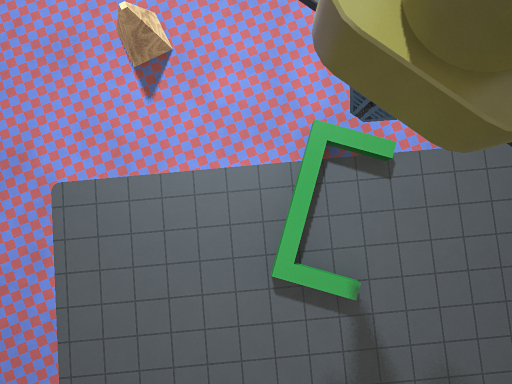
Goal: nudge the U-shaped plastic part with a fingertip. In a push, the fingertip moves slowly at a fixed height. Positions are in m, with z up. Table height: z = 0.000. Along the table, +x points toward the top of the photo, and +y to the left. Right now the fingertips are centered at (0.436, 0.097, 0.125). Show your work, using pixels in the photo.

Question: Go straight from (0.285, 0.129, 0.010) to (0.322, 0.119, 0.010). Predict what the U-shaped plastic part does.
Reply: Center of mass: (319, 204)
Path: (292, 301) to (303, 263)
Looking along the push, its line passes 0.001 m left of the center of mass.
That leaves almost no lever to turn it.
Answer: It slides along with almost no turn.
